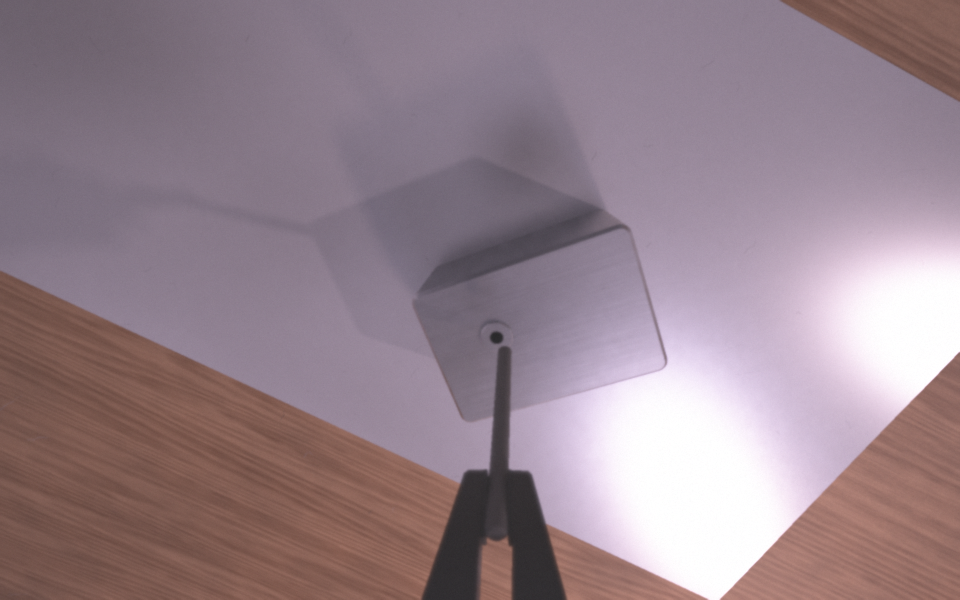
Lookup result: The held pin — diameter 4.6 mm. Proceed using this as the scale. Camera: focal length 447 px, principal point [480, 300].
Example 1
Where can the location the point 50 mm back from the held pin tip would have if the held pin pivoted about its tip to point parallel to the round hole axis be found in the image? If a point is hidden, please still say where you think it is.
[496, 446]
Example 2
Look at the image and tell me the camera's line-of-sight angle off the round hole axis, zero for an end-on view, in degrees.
23°
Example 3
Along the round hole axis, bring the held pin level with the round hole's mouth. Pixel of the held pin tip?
[506, 336]
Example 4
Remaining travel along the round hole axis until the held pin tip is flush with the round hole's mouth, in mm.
11.5 mm
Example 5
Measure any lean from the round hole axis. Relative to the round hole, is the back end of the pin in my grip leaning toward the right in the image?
Yes
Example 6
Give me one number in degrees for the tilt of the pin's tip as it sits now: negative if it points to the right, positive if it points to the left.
+2°
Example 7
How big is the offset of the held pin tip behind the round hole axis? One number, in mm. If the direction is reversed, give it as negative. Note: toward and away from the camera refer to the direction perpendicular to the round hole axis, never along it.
-0.7
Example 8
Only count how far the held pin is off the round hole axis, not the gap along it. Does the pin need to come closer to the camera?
No.
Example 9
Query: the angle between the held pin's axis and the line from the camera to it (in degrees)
34°
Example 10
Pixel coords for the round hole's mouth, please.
[496, 337]
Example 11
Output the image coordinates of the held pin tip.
[504, 350]
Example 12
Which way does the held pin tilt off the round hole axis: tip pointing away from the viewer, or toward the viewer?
Toward
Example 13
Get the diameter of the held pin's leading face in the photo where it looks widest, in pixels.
11 px
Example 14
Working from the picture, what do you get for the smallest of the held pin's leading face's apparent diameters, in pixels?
9 px
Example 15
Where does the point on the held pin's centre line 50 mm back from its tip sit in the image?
[498, 475]
